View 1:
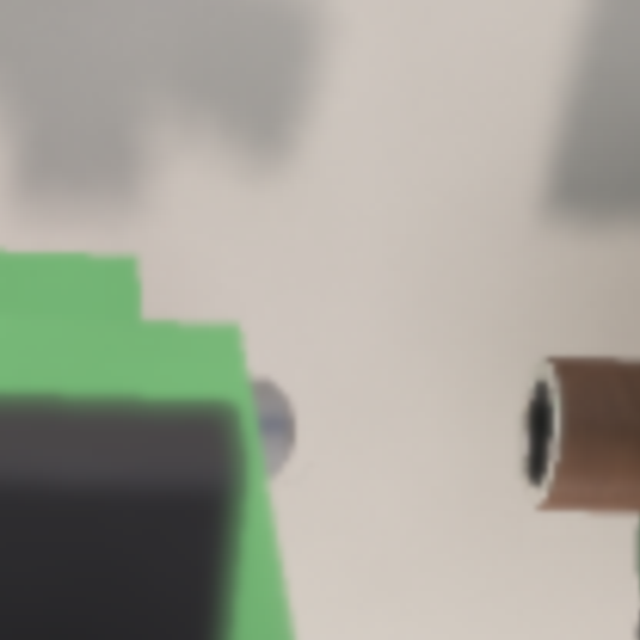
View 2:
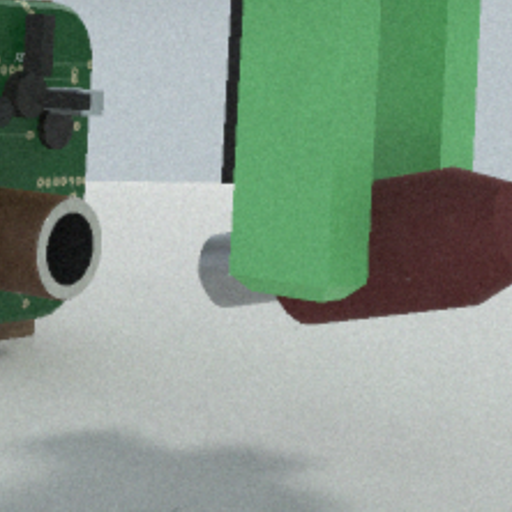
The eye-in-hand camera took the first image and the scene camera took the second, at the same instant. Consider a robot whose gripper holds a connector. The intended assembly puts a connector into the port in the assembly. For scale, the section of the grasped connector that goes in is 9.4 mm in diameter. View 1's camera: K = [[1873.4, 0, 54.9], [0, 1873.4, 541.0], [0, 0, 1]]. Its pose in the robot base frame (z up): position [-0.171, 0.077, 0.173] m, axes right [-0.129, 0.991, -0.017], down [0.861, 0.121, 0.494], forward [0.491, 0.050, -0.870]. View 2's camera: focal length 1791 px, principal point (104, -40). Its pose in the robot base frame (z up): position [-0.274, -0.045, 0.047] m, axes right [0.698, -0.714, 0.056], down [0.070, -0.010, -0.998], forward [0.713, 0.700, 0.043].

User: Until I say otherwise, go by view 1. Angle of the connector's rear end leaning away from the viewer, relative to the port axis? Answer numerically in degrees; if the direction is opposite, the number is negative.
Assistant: -13

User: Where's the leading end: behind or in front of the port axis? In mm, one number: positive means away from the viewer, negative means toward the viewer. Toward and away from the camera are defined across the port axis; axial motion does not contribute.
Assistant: 0.5

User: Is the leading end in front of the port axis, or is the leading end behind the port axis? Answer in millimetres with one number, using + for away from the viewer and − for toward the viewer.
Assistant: 0.5

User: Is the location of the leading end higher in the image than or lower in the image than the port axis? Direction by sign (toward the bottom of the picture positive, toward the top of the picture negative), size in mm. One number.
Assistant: 0.4

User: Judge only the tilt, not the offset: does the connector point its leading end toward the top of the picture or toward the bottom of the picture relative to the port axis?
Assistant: up

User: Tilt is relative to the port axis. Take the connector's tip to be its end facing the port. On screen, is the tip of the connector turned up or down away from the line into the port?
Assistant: up
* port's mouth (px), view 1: (538, 433)
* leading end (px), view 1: (282, 428)
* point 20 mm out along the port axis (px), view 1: (321, 424)
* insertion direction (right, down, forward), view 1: [1.00, 0.04, 0.00]
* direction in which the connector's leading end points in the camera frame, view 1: [0.97, -0.06, 0.22]
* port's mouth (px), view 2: (70, 248)
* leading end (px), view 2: (213, 272)
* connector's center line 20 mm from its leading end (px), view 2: (343, 253)
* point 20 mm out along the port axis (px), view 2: (188, 267)
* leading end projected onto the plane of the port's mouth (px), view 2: (72, 250)
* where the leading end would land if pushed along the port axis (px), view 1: (537, 437)
